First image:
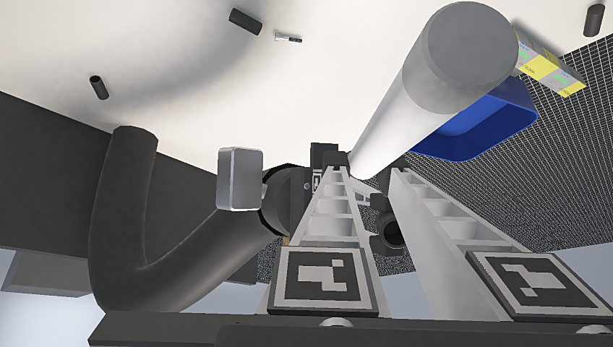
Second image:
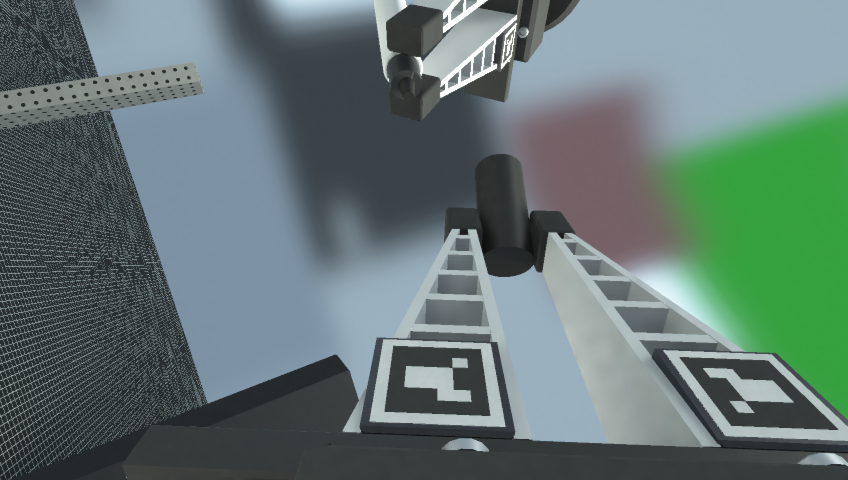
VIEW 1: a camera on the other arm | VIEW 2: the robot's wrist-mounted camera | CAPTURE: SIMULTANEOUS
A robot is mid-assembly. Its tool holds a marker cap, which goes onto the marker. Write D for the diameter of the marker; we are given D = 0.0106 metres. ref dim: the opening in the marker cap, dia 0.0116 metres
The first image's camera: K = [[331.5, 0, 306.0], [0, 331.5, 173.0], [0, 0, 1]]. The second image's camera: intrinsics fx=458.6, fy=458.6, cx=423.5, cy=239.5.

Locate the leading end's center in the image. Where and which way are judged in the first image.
[396, 233]
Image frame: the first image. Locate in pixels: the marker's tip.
[356, 170]
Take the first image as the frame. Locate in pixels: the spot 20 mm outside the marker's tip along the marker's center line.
[350, 177]
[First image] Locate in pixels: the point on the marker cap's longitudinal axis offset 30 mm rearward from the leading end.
[389, 223]
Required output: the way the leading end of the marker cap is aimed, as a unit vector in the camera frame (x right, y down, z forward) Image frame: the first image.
[-0.13, 0.00, -0.99]
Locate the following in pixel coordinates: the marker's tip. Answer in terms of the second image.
[408, 96]
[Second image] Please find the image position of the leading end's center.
[498, 170]
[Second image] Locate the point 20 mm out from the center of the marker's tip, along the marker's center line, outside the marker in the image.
[416, 134]
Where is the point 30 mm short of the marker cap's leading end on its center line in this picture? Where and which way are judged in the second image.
[505, 248]
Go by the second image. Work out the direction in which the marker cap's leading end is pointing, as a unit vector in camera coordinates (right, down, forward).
[0.03, -0.80, 0.59]
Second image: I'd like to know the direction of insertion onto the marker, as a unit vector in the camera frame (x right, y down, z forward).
[-0.13, -0.72, 0.69]
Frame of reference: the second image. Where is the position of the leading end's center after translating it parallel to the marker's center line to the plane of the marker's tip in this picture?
[490, 149]
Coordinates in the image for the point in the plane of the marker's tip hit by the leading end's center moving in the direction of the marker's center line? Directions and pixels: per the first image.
[403, 233]
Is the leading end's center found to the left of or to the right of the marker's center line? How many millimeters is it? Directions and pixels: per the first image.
right, 19.7 mm
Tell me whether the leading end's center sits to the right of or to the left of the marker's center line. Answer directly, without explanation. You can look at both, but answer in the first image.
right
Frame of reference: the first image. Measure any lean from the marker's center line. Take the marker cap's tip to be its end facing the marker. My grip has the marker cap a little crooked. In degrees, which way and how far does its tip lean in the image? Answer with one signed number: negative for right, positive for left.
7.7°
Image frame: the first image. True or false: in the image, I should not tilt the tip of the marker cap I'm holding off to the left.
True
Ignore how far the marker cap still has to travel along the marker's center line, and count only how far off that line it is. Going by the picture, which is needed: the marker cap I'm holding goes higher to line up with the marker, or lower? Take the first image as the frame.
higher
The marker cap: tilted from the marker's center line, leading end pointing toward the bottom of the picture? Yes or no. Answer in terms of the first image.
yes
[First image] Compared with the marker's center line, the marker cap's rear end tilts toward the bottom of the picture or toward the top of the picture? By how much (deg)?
up, 8.9 deg
